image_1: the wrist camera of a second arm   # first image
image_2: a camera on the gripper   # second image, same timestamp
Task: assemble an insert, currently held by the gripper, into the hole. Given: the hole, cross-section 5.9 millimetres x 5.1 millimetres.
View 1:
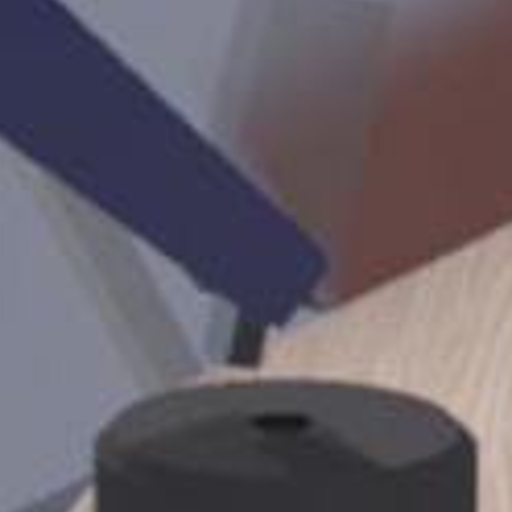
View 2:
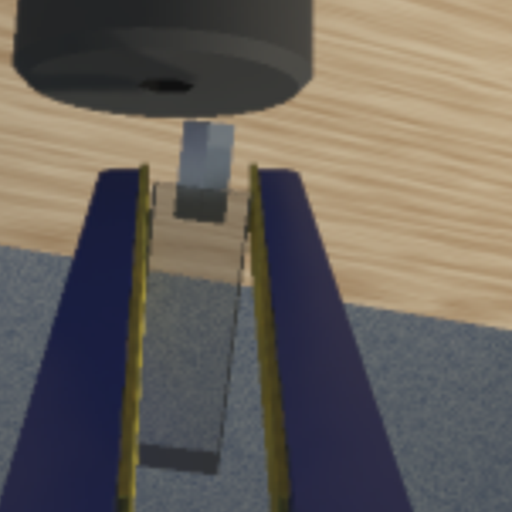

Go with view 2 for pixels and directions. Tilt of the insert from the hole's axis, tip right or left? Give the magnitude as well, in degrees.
right, 4°
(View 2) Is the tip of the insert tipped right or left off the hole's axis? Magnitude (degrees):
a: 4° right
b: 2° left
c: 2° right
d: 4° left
a
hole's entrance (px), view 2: (166, 86)
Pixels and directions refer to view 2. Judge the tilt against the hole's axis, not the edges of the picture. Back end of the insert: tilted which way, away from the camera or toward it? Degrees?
Away from the camera, 12°
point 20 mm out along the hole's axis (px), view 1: (282, 164)
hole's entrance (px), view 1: (281, 421)
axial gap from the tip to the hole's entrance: 4.1 mm
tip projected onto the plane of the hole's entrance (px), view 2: (210, 80)
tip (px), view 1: (234, 359)
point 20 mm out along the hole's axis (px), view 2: (157, 298)
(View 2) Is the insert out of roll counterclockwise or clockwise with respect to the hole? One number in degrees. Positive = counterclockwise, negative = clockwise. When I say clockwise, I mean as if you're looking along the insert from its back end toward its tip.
17
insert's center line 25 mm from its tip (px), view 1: (305, 49)
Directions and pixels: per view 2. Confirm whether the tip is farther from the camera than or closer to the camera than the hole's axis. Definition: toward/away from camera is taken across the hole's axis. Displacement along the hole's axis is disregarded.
closer
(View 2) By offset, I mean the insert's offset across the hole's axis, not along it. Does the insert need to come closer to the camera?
No.
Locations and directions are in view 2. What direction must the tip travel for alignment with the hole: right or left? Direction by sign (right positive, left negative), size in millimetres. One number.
-4.3
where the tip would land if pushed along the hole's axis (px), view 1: (234, 409)
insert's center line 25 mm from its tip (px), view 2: (180, 399)
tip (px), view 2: (209, 122)
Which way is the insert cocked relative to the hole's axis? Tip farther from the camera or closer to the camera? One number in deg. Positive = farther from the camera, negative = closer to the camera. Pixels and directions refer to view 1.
1
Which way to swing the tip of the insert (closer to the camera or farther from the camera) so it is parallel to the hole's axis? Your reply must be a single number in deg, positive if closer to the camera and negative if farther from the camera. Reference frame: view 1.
1
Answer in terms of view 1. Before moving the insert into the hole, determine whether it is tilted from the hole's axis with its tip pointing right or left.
left
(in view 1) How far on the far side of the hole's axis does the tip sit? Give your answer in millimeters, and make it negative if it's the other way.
3.5
